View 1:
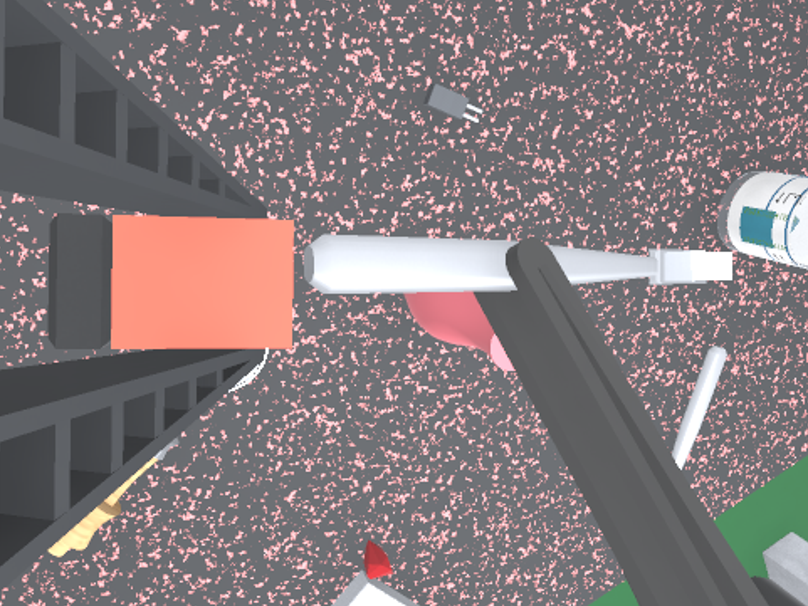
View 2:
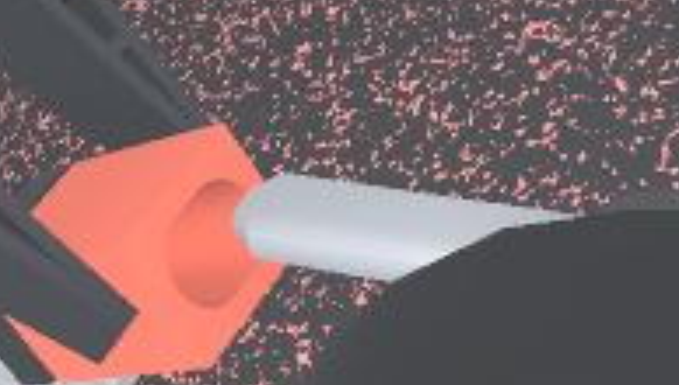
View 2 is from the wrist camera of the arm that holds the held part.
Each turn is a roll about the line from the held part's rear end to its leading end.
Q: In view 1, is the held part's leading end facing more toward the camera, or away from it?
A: Toward

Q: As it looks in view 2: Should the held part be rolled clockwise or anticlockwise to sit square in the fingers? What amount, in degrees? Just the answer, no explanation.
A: Clockwise, 20°

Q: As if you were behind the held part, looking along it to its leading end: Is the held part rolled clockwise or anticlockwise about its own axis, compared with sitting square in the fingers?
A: Anticlockwise

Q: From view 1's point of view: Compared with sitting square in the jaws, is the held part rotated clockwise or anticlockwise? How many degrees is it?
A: Clockwise, 20°
